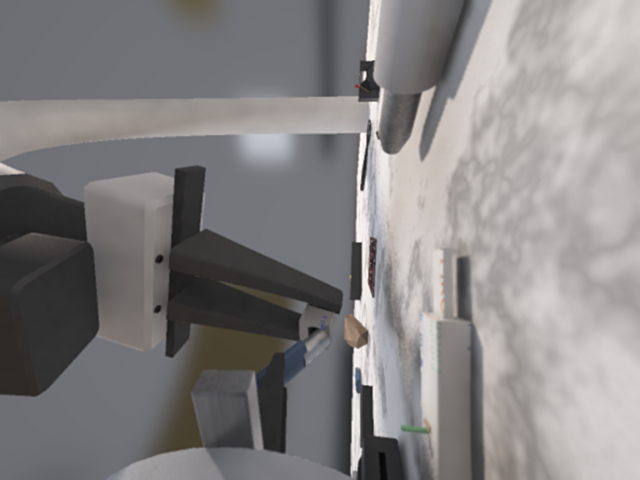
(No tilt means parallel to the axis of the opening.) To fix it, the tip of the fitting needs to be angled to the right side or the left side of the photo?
It needs to be angled to the left side.
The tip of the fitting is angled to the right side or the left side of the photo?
It is angled to the right side.
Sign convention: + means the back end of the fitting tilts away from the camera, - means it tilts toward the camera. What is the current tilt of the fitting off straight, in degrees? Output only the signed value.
+11
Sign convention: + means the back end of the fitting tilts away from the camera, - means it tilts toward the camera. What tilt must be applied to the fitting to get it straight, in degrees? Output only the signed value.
-11
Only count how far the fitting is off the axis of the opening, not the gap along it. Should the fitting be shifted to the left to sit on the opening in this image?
Yes
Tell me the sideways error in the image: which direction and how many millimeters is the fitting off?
Right, 4.6 mm
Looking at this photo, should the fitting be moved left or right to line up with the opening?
It should be moved left.
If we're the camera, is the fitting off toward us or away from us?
toward us
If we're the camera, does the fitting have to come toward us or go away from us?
away from us
